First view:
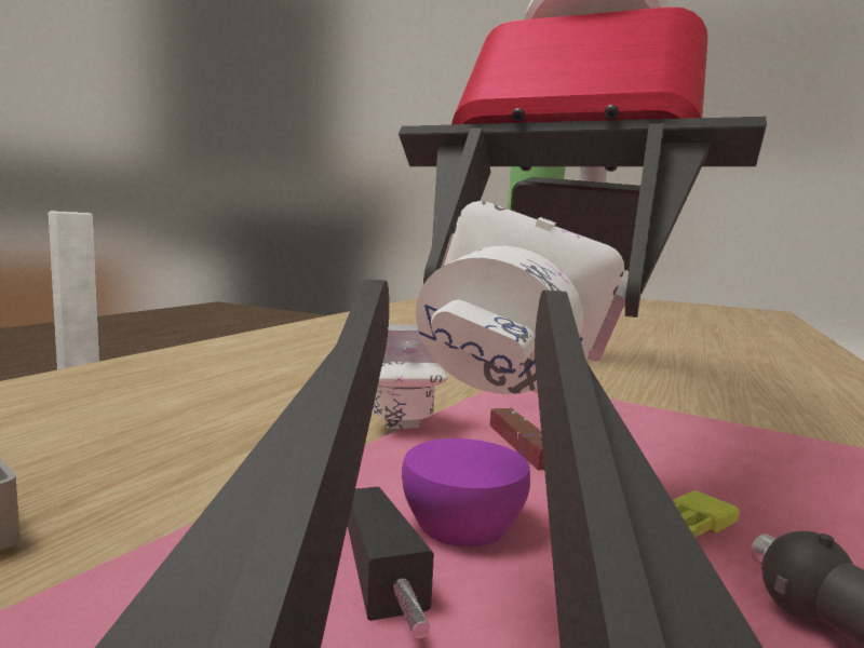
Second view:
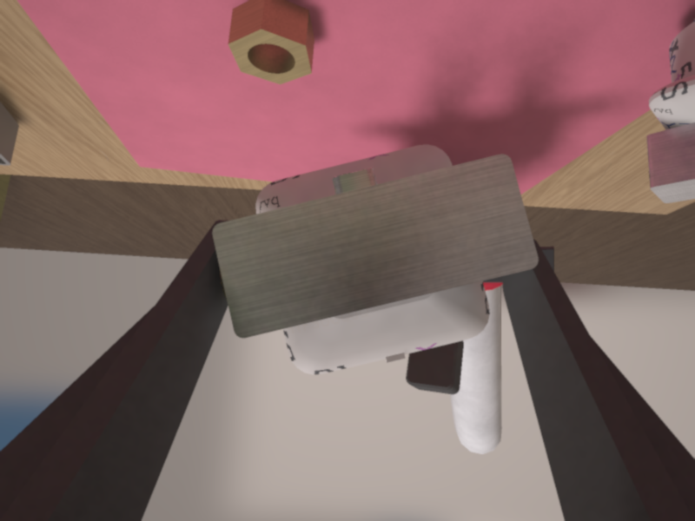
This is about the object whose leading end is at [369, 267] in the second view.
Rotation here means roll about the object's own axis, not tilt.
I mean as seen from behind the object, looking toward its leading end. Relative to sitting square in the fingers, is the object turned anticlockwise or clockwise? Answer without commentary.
Anticlockwise
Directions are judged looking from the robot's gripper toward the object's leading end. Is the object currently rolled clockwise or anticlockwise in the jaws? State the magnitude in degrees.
17° anticlockwise
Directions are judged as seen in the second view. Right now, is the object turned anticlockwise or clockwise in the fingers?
Anticlockwise
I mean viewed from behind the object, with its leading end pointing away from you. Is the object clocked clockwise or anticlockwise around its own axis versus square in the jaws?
Anticlockwise
